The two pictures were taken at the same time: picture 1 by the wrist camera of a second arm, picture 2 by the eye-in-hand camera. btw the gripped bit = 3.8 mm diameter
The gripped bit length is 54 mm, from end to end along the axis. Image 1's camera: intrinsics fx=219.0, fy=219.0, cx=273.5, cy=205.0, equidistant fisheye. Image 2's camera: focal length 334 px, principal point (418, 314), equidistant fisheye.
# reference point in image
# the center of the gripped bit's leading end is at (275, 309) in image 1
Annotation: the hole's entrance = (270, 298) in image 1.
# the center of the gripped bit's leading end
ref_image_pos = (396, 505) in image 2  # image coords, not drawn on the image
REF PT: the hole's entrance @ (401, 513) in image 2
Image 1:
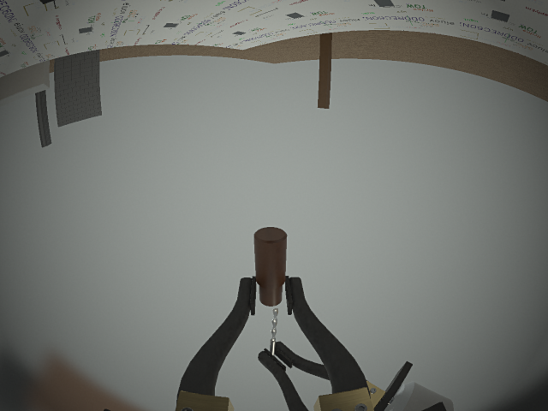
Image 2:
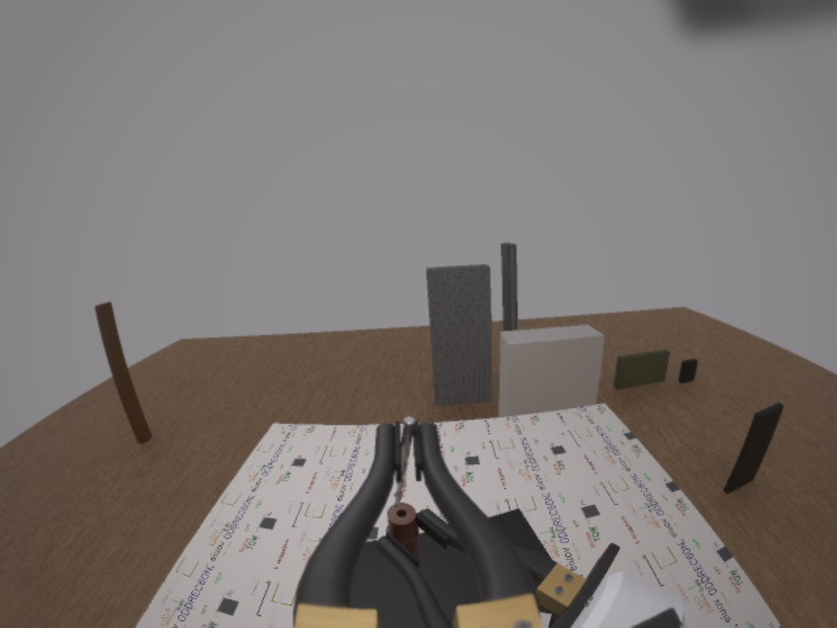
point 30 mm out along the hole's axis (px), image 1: (271, 328)
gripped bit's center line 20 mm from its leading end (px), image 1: (273, 330)
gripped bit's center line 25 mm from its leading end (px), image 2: (401, 472)
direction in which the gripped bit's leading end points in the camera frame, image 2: [-0.13, 0.91, 0.39]
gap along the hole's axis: 9.4 mm
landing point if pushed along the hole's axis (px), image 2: (397, 517)
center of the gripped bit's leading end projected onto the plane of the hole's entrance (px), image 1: (275, 298)
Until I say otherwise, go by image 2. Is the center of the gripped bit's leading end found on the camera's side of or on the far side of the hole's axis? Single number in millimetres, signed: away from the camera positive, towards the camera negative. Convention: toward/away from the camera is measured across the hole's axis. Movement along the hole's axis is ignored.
-2.2
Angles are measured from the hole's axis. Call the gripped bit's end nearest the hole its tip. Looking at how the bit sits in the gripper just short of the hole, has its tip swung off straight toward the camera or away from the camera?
Its tip has swung 4° away from the camera.
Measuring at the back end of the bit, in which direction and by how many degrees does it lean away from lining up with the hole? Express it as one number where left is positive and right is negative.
-7°
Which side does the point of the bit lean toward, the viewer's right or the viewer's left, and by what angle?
The viewer's left, 7°
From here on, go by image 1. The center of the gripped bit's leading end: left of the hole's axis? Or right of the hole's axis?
right
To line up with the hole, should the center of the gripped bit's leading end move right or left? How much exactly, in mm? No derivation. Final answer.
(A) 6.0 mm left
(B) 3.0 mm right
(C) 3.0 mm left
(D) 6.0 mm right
C
